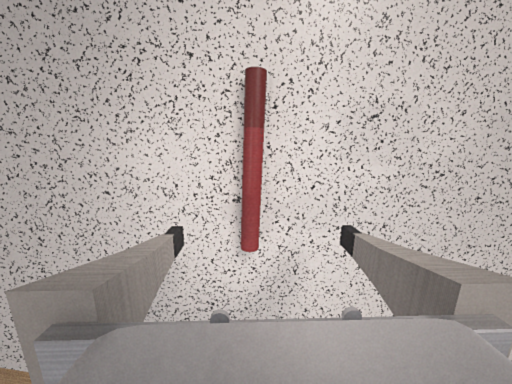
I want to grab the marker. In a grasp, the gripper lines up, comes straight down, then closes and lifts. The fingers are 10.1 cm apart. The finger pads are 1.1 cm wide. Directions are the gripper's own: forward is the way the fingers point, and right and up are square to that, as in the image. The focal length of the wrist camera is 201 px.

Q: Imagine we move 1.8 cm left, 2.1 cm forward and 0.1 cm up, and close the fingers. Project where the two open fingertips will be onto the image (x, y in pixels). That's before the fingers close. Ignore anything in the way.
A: [167, 222] and [303, 221]

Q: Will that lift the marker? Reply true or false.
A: false
